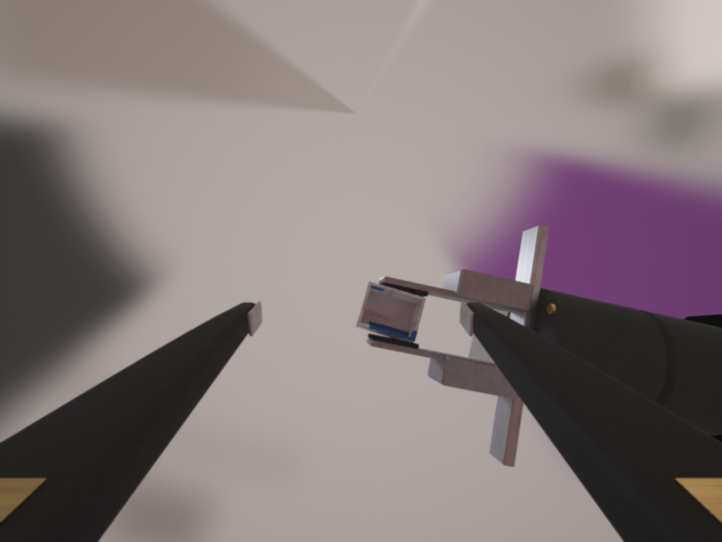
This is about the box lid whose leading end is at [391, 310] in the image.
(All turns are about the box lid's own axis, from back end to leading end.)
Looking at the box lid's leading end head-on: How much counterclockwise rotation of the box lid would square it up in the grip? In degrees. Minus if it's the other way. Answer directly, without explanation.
5

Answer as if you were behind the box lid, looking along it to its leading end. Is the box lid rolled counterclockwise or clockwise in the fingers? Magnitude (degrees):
counterclockwise, 5°
